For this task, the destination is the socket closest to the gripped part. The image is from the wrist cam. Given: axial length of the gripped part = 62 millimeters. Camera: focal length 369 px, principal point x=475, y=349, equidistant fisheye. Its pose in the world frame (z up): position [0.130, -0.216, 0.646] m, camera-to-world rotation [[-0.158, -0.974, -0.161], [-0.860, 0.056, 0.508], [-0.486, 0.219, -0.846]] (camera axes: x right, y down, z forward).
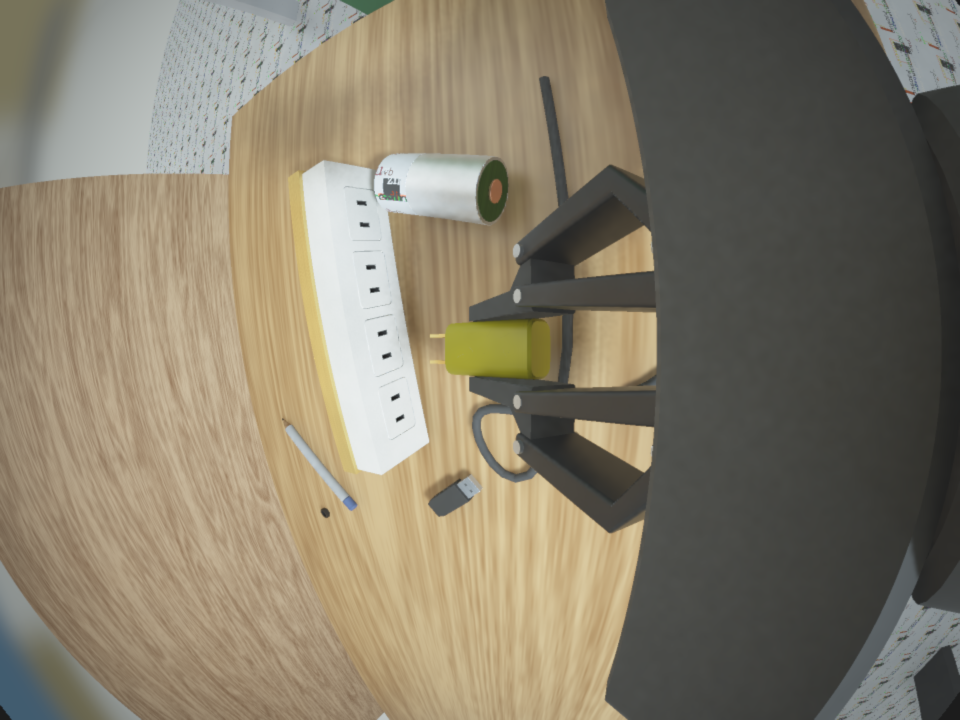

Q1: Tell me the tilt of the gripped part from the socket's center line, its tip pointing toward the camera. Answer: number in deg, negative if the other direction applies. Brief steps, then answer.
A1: If it were straight, the gripped part would be seen about 53° from end-on
It's seen about 42° from end-on
Its tail end leans 53 - 42 = 11° toward the camera, so its tip points away from the camera
Answer: -11
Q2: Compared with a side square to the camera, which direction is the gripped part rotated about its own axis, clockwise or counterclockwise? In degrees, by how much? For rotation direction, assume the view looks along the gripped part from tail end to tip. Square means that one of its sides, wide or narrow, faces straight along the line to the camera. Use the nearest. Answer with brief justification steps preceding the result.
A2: Across its tip, its midline runs from x=434, y=363 to x=434, y=334
Square to the camera, that would run from x=434, y=363 to x=434, y=334
So it's rolled about 0°
Answer: 0°
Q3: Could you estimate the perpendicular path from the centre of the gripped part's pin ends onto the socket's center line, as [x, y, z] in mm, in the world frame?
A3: [4.7, 0.0, 1.5]
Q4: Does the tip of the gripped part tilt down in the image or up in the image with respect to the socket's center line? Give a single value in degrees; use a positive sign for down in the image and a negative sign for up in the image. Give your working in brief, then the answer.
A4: Tip at x=434, y=349
50 mm back along its center line: x=516, y=349
If it were straight, that would be at x=527, y=342
The difference has a component of 5.2 px down in the image
At about 2.38 px/mm, that's 5.2 / 2.38 = 2.2 mm
Its tail end leans asin(2.2 / 50) = 3° that way, so its tip points up in the image
Answer: -3
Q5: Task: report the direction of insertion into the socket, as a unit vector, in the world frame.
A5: [0.00, 1.00, 0.00]
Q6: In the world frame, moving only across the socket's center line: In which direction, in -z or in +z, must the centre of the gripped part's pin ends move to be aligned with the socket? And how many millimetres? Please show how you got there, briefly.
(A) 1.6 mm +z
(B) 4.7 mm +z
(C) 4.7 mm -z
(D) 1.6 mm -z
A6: Move down in the image ≈ -4.4 mm, along [-0.99, 0.00, 0.16]
Move away from the camera ≈ -2.3 mm, along [-0.16, 0.00, -0.99]
z: -4.4 × 0.16 + -2.3 × -0.99 = 1.6 mm
Answer: A
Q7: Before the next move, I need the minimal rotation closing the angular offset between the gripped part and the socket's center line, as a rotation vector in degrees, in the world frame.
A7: [12, 0, 1]
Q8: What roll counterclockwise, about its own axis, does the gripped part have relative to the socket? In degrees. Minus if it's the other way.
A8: -13
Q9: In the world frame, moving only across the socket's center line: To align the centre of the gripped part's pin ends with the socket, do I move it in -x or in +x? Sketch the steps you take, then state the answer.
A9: Move down in the image ≈ -4.4 mm, along [-0.99, 0.00, 0.16]
Move away from the camera ≈ -2.3 mm, along [-0.16, 0.00, -0.99]
x: -4.4 × -0.99 + -2.3 × -0.16 = 4.7 mm
Answer: +x
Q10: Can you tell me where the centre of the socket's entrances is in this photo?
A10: x=384, y=344
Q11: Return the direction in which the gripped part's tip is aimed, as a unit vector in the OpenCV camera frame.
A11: [-0.74, 0.00, 0.67]
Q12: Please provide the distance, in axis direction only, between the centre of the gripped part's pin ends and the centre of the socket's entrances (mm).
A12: 32.2 mm
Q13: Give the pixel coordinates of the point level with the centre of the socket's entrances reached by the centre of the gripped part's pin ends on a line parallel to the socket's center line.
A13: x=388, y=352
